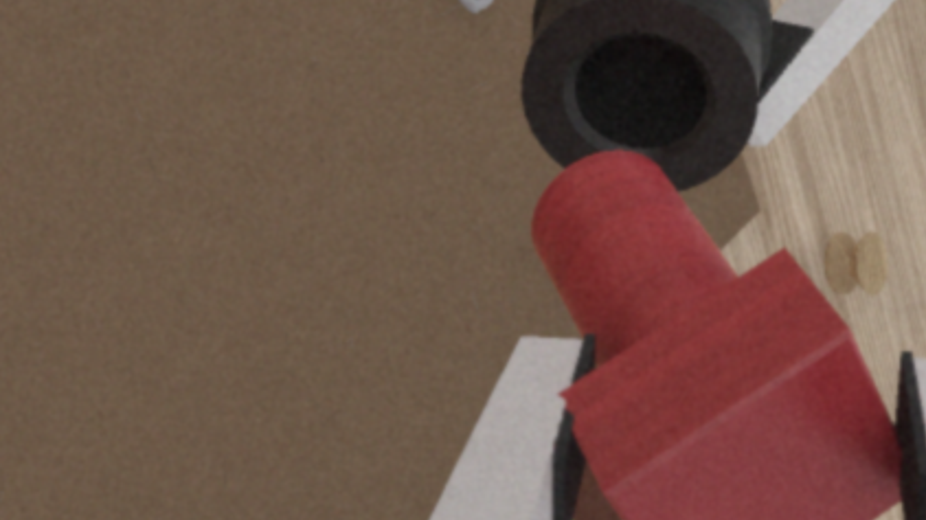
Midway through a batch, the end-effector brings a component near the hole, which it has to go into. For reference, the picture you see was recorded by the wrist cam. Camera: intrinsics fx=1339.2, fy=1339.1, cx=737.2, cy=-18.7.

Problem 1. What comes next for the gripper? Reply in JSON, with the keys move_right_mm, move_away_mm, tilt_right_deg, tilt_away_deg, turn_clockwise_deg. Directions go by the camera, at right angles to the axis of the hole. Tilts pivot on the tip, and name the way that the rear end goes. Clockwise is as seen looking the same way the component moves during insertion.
{"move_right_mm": 1.8, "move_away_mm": -0.6, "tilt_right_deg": -27, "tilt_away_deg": 6, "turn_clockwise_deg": 0}

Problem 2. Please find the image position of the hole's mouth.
(639, 98)

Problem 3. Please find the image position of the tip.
(601, 214)

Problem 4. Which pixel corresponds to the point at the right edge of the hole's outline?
(704, 111)

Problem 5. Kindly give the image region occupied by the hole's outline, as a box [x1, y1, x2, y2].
[573, 40, 706, 153]

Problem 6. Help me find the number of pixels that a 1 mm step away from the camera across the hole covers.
6.3
